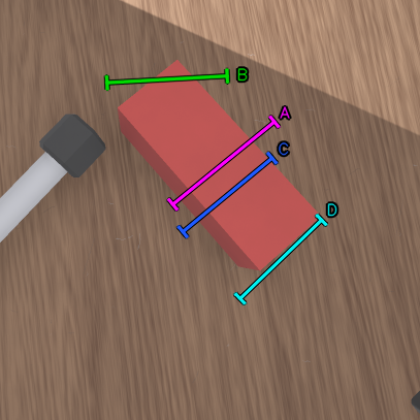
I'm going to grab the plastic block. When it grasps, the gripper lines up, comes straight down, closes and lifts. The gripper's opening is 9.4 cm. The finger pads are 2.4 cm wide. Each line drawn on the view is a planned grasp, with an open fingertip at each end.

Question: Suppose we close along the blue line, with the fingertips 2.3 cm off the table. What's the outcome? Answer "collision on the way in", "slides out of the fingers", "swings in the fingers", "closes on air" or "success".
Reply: success
